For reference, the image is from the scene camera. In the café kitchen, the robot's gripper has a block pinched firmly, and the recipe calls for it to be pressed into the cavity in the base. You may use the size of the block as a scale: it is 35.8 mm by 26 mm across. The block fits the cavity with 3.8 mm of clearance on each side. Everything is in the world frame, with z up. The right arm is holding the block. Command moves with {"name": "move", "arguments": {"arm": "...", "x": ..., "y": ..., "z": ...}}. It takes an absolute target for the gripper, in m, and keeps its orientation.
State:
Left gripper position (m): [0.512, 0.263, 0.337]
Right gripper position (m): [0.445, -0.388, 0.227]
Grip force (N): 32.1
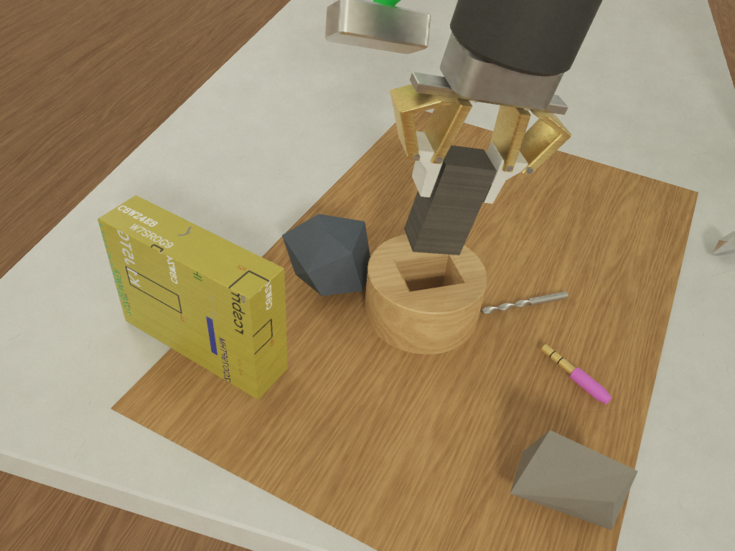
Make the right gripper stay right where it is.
{"name": "move", "arguments": {"arm": "right", "x": 0.445, "y": -0.388, "z": 0.227}}
